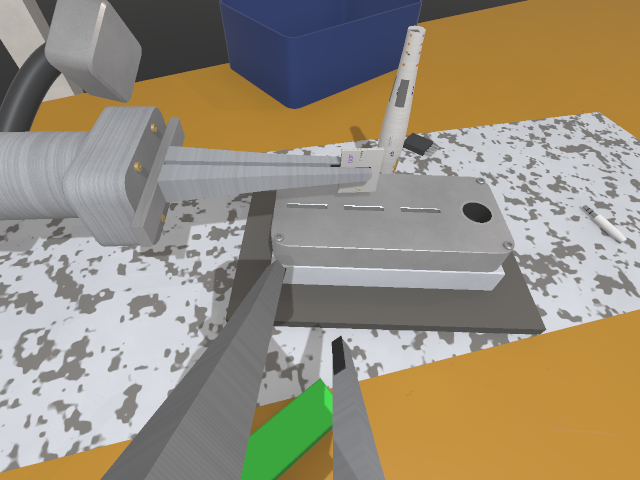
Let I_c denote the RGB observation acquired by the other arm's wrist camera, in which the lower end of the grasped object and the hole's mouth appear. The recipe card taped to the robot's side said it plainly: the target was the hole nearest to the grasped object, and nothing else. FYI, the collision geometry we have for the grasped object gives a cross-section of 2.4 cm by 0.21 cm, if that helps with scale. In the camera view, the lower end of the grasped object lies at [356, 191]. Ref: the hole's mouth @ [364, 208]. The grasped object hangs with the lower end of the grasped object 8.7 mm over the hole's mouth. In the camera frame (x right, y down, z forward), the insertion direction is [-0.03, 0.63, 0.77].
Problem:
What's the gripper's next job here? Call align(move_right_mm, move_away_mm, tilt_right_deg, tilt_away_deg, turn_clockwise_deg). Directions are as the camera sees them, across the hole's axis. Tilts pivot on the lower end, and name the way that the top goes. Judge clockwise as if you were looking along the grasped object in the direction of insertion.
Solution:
align(6.6, -5.1, 0, 0, 6)

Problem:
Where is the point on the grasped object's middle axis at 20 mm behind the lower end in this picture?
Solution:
[360, 166]

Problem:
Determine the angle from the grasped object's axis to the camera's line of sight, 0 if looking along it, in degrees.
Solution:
48

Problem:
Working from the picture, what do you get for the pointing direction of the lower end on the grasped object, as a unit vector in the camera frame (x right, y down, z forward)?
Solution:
[-0.03, 0.63, 0.77]

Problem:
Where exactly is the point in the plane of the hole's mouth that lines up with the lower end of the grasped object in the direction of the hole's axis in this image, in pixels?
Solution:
[354, 201]
